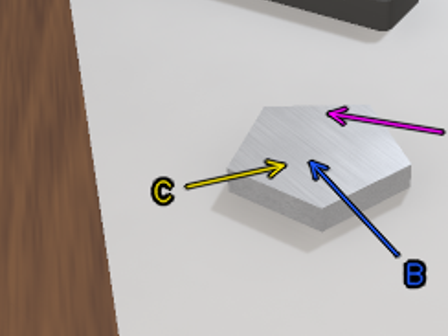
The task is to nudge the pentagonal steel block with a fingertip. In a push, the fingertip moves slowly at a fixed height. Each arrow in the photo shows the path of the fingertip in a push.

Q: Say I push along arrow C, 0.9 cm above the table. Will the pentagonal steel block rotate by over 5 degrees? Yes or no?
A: No

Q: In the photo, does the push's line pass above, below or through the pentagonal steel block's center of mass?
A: Through it

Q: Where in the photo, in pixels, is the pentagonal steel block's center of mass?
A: [319, 160]

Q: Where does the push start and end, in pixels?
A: From [187, 186] to [283, 165]
